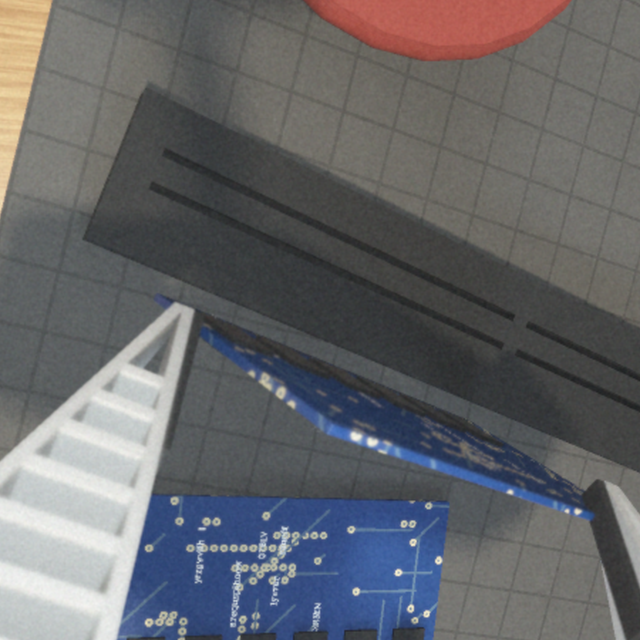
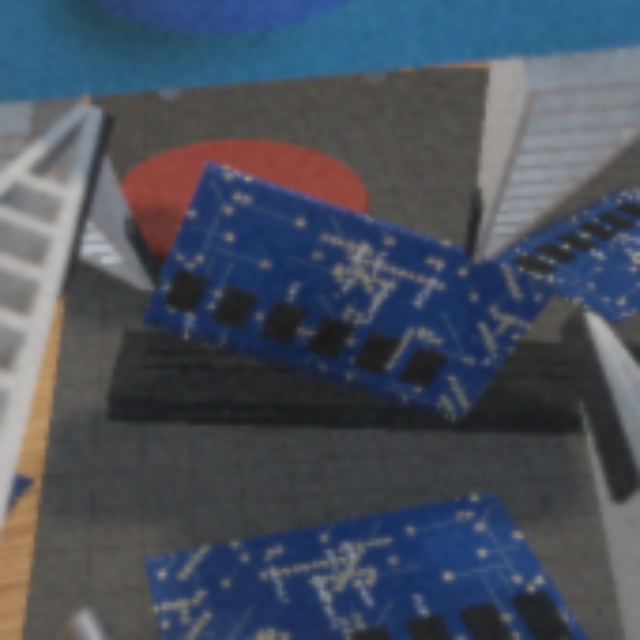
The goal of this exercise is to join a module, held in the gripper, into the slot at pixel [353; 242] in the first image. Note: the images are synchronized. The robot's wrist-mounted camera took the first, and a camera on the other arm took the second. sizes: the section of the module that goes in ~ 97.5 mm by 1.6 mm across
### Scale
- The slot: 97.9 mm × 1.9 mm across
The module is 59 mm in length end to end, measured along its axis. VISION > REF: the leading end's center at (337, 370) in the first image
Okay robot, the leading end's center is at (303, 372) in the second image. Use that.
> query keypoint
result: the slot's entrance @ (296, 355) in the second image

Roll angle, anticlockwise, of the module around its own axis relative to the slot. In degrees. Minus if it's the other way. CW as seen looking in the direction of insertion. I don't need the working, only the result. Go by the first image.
-1

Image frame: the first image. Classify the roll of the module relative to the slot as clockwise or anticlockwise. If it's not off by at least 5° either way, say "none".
none

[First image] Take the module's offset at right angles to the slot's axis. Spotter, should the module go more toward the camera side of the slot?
No

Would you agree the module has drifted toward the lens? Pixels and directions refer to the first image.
Yes

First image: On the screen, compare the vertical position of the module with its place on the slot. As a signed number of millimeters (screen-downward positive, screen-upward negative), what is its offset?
+29.7 mm

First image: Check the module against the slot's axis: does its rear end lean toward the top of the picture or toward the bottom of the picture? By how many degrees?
15° down

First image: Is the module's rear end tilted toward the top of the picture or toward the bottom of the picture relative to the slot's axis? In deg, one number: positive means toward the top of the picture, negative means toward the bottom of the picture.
-15

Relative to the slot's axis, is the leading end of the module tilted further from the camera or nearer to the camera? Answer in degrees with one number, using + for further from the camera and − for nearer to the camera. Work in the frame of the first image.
-16

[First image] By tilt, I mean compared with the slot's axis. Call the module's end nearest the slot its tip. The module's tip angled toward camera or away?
toward
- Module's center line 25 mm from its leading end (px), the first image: (407, 416)
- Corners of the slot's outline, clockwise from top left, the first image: (174, 152), (508, 311), (505, 318), (171, 160)
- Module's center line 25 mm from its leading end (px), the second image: (337, 313)
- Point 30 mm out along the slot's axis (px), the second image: (299, 275)
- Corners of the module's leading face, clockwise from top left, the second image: (150, 322), (450, 416), (450, 420), (149, 326)
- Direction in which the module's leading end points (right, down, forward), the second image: [-0.34, 0.74, 0.57]
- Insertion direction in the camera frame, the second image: [-0.01, 0.89, 0.46]
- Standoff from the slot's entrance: 16.6 mm
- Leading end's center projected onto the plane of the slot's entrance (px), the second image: (302, 418)
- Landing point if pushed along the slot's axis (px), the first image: (313, 362)

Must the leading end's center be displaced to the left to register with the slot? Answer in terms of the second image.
Yes

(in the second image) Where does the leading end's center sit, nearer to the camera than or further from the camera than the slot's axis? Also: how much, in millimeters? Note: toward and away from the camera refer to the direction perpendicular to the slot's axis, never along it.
30.5 mm nearer

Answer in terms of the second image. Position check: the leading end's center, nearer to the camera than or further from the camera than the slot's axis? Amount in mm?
30.5 mm nearer
